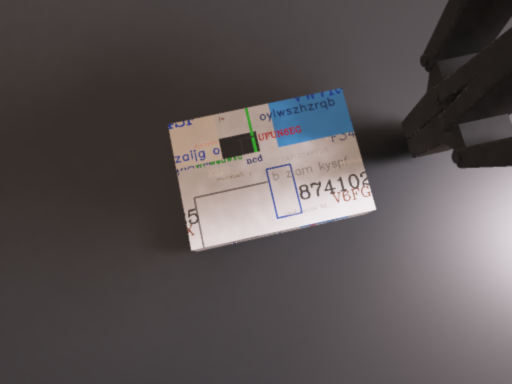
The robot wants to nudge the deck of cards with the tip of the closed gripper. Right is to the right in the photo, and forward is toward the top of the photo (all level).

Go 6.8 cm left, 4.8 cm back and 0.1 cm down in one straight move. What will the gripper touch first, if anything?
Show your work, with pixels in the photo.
Path of the gripper's tip: (425, 136) to (287, 235)
Height above the table: 1.0 cm to 0.9 cm
After 3.0 cm, a finger hits the deck of cards at (369, 191).
Answer: The deck of cards
